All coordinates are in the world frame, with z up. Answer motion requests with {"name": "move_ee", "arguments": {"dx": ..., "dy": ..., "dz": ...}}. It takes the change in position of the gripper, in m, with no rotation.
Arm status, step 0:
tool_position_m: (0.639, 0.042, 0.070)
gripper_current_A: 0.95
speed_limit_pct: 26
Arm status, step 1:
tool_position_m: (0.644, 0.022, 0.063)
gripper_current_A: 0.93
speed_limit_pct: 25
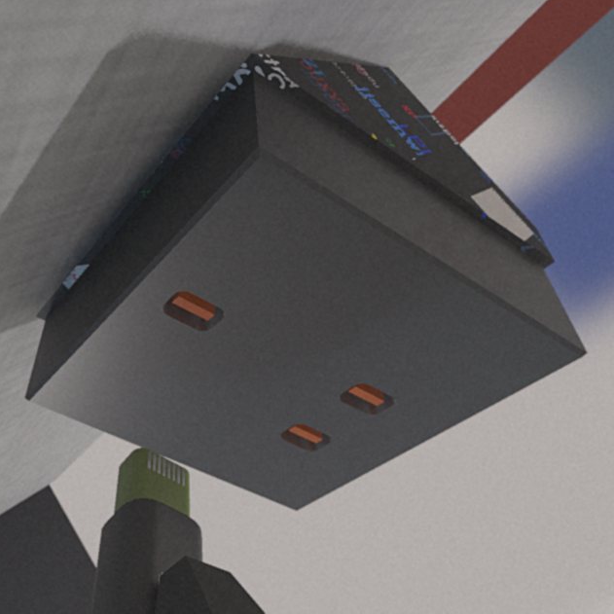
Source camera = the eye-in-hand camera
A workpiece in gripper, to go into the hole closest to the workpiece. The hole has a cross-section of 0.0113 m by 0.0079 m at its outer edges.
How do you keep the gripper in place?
{"name": "move_ee", "arguments": {"dx": 0.000, "dy": 0.000, "dz": 0.000}}
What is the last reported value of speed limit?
25%
